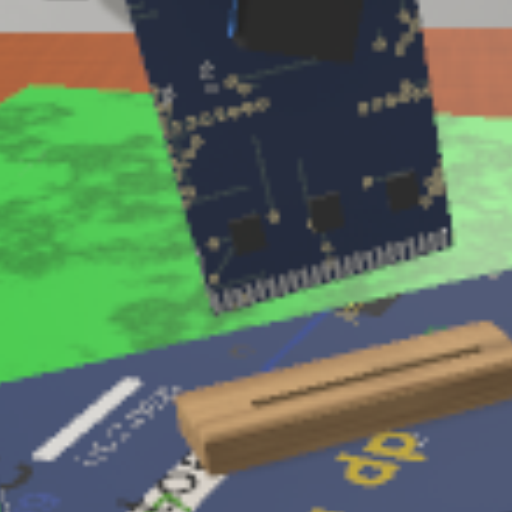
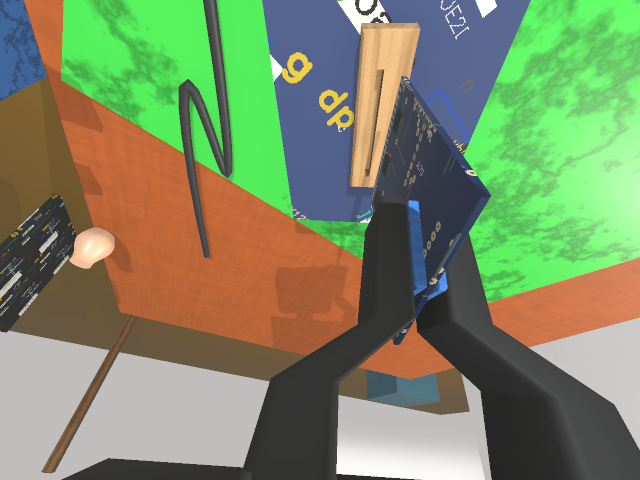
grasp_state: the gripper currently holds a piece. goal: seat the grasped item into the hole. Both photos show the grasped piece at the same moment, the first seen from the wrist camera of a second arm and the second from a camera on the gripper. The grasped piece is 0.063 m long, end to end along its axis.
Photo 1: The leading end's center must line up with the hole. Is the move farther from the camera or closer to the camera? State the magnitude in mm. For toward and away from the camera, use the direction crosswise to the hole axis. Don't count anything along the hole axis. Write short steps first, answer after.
Photo 1: leading end at (336, 279), hole at (371, 375)
Photo 2: leading end at (385, 147), hole at (372, 131)
Let g be the gap along the axis, d the offset away from photo 1's camera, and s the offset to the right in photo 1
s ≈ -5.2 mm
In photo 1 it looks 17.2 mm out along the axis: 0.87 g + 0.49 d + 0.01 s = 17.2
In photo 2 it looks 4.3 mm across the axis (right is positive): 0.86 d - 0.52 s = 4.3
Solving: g = 18.8 mm, d = 1.9 mm
Answer: 1.9 mm closer
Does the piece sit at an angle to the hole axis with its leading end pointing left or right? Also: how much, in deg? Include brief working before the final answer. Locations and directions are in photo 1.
Leading end at (336, 279)
30 mm back along its center line: (300, 114)
If it were straight, that would be at (323, 112)
The difference has a component of 22.8 px left
At about 6.12 px/mm, that's 22.8 / 6.12 = 3.7 mm
Its rear end leans asin(3.7 / 30) = 7° that way, so its leading end points right
Answer: 7° right
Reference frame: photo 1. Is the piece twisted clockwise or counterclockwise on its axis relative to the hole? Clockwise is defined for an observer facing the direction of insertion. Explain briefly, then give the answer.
Across its leading end, its midline runs from (215, 314) to (451, 246)
Matched to the hole, that would run from (218, 319) to (447, 242)
So it's rolled about 5° clockwise
Answer: Clockwise
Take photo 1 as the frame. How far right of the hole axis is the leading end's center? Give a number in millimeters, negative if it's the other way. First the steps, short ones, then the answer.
Leading end at (336, 279), hole at (371, 375)
Gap along the axis ≈ 18.6 mm
Pushed straight in, it lands at (342, 372)
Its miss has a component of 28.3 px left
Scale that way ≈ 5.42 px/mm
Offset = 28.3 / 5.42 = 5.2 mm
Answer: -5.2
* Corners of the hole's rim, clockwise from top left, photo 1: (250, 401), (479, 345), (485, 350), (255, 407)
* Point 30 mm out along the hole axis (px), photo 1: (362, 221)
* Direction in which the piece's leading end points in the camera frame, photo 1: [0.14, 0.80, 0.58]
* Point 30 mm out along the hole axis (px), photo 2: (375, 176)
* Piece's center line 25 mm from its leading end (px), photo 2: (397, 185)
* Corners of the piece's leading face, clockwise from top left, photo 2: (401, 77), (406, 77), (374, 198), (371, 197)
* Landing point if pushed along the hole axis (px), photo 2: (382, 121)
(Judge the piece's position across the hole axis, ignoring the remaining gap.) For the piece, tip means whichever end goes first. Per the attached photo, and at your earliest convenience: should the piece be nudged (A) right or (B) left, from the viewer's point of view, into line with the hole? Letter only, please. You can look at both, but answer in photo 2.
B
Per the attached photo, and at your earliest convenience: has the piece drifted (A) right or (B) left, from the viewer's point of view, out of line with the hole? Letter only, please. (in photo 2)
A
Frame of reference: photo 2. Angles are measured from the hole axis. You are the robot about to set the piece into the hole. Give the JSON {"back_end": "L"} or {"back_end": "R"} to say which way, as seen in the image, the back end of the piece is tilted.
{"back_end": "R"}
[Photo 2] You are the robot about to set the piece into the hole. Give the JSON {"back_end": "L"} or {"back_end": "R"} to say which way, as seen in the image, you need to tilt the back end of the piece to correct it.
{"back_end": "L"}
